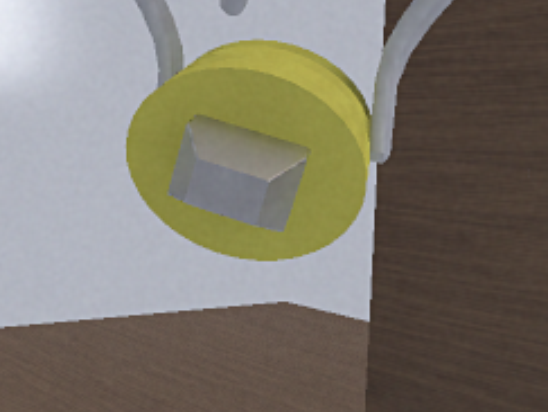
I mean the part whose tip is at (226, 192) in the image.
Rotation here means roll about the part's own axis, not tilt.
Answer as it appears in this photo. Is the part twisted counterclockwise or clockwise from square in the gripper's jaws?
clockwise

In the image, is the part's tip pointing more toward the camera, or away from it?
toward
